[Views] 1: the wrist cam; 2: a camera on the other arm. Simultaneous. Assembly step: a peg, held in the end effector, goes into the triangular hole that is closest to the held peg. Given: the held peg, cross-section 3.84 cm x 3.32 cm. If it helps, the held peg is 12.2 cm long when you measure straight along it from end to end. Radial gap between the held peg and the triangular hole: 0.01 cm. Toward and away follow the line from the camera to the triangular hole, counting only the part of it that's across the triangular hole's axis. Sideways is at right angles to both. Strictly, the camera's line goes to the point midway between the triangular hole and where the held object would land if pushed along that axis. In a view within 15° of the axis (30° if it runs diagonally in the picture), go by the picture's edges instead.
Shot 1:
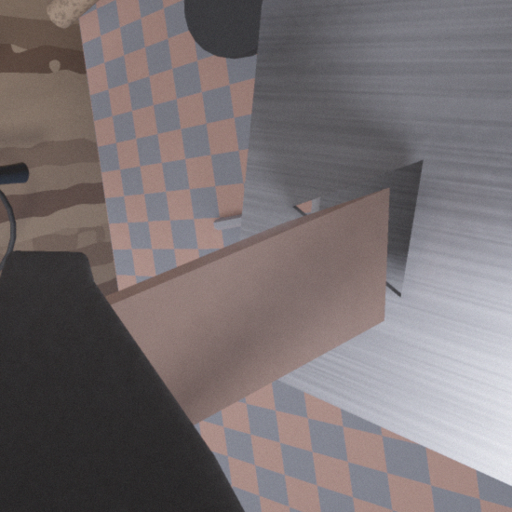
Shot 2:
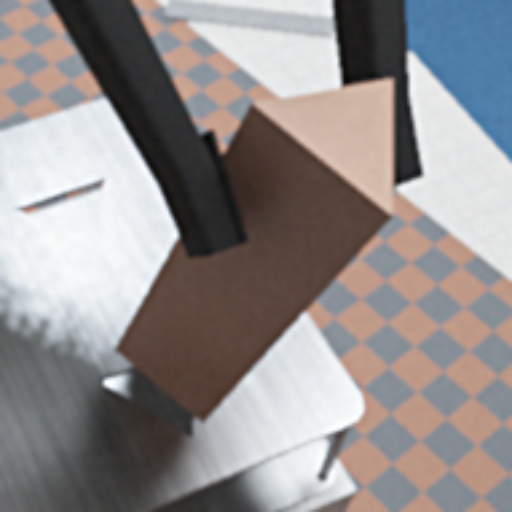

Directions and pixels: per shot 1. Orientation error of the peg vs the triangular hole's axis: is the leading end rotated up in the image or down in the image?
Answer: up
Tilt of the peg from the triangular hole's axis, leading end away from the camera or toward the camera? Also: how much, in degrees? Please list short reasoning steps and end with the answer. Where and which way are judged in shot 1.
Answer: Leading end at (348, 244)
50 mm back along its center line: (207, 308)
If it were straight, that would be at (245, 283)
The difference has a component of 51.2 px away from the camera
At about 3.49 px/mm, that's 51.2 / 3.49 = 14.7 mm
Its tail end leans asin(14.7 / 50) = 17° that way, so its leading end points toward the camera
Answer: toward, 17 degrees
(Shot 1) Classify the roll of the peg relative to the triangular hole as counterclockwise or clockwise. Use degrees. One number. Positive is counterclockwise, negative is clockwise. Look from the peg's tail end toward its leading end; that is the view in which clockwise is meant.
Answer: 0
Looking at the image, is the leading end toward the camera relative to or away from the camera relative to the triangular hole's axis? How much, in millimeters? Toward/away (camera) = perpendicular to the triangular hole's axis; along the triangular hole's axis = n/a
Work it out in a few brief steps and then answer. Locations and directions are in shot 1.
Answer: Shot 1: leading end at (348, 244), triangular hole at (367, 221)
Shot 2: leading end at (177, 364), triangular hole at (163, 385)
Let g be the gap along the axis, d the offset away from shot 1's camera, and s the offset downward in shot 1
s ≈ 3.9 mm
In shot 1 it looks 6.8 mm out along the axis: 0.41 g + 0.91 d - 0.02 s = 6.8
In shot 2 it looks 7.1 mm out along the axis: 0.51 g - 0.43 d + 0.74 s = 7.1
Solving: g = 10.6 mm, d = 2.8 mm
Answer: away, 2.8 mm
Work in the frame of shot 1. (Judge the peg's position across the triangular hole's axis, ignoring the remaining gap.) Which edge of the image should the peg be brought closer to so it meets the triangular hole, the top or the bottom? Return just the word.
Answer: top
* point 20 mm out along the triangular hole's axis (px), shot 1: (334, 233)
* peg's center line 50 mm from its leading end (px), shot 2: (230, 291)
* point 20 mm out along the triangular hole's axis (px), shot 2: (164, 353)
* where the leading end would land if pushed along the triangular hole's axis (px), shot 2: (176, 380)
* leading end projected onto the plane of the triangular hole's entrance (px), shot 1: (364, 237)
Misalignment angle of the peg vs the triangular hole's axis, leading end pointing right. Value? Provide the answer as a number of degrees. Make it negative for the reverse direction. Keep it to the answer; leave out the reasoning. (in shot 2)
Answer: -16
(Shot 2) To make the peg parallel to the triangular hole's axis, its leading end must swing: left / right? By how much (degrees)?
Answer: right, 16 degrees
